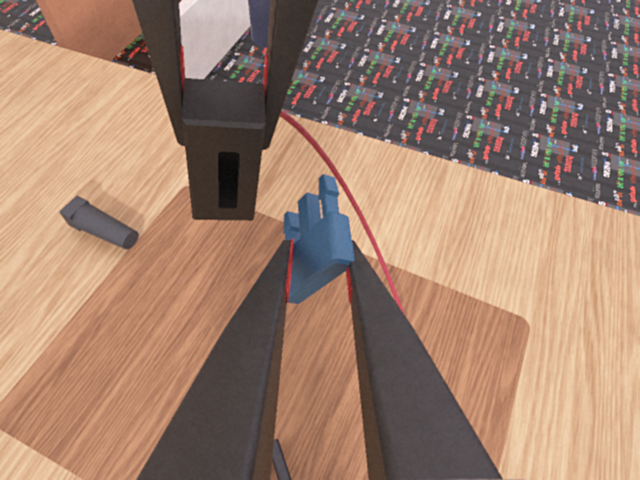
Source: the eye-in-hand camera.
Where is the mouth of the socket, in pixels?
(228, 182)
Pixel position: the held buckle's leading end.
(308, 197)
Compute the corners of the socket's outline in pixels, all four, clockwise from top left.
(217, 151), (240, 152), (236, 208), (218, 208)
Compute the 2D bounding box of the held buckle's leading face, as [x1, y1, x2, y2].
[283, 173, 335, 217]
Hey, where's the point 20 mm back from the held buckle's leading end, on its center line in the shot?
(312, 247)
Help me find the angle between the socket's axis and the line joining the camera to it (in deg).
54.8
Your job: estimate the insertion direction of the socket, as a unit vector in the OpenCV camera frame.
[-0.09, -0.88, 0.46]
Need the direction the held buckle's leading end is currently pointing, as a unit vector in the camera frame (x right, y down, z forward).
[-0.08, -0.88, 0.47]
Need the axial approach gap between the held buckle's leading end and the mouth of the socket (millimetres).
3
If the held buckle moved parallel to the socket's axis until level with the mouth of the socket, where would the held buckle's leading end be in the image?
(307, 191)
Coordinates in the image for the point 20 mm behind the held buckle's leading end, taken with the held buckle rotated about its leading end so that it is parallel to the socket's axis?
(312, 247)
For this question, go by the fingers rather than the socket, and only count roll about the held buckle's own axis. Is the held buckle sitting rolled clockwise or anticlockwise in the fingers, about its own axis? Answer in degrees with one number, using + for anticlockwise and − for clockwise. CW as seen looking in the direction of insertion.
-31.5
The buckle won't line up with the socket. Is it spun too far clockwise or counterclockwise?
It's spun 20.8° too far clockwise.
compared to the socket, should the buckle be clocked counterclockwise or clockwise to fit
counterclockwise
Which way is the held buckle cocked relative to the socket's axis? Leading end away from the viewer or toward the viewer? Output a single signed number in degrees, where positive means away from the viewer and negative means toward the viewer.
0.5
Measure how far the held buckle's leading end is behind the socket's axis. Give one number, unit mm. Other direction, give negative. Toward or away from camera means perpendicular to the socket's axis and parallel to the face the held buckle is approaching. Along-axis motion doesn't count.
7
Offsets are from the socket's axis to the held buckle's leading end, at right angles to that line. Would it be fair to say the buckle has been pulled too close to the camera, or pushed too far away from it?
pushed
